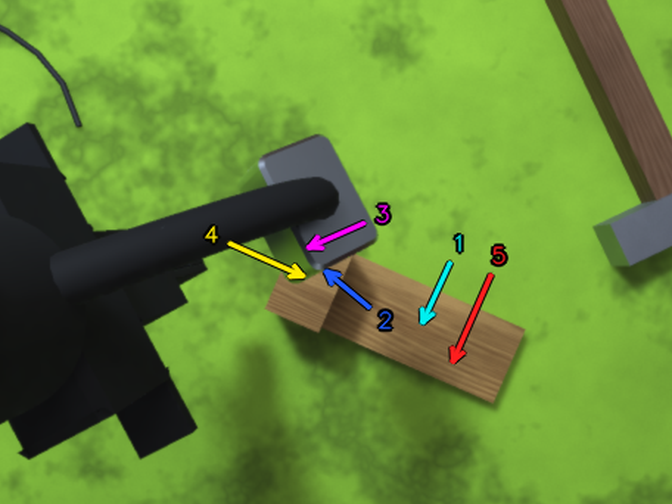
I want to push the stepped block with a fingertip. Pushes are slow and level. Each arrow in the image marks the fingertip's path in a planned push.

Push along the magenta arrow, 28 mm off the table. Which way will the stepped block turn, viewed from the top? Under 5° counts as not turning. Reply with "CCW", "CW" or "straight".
CCW
